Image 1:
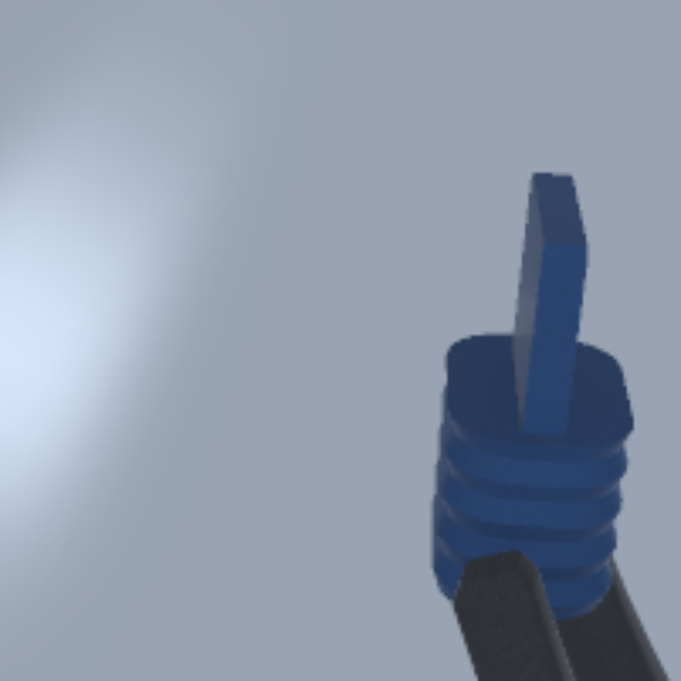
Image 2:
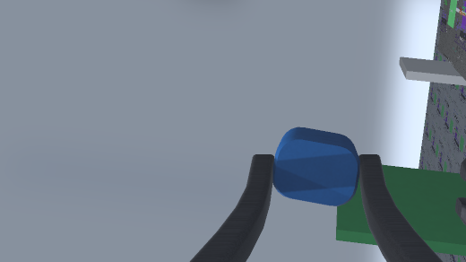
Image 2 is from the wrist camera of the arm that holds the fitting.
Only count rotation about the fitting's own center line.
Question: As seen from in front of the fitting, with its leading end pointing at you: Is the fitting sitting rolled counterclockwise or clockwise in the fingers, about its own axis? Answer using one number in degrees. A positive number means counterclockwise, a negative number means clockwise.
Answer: 10

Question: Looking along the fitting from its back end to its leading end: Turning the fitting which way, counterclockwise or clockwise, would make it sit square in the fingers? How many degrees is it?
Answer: 10° counterclockwise

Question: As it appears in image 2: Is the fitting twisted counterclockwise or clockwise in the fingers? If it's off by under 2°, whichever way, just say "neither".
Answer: Clockwise

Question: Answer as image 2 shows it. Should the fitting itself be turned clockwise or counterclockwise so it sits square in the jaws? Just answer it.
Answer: Counterclockwise
